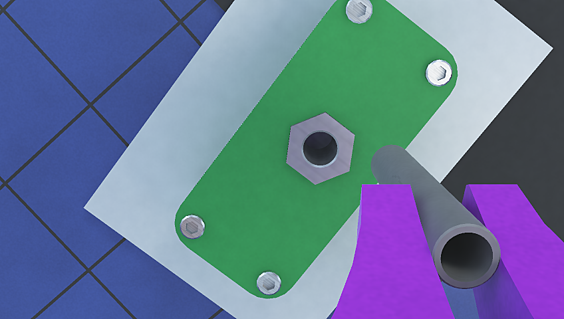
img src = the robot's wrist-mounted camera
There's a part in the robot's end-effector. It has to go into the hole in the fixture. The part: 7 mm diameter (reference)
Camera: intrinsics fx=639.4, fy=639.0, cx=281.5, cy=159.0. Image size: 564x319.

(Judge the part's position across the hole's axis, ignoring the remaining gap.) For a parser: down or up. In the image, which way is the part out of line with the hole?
up

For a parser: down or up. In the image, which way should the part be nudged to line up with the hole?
down

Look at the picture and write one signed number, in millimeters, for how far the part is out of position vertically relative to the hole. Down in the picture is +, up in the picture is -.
-4 mm

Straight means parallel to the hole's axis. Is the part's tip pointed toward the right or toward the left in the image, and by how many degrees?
Toward the left, 2°

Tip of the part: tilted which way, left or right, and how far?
2° to the left

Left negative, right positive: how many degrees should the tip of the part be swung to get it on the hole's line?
2°

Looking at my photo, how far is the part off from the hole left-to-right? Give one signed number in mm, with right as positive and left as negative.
+11 mm

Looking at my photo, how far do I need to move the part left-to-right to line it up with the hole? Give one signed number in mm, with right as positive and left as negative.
-11 mm

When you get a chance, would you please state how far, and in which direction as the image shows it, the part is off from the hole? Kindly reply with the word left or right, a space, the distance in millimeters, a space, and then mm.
right 11 mm
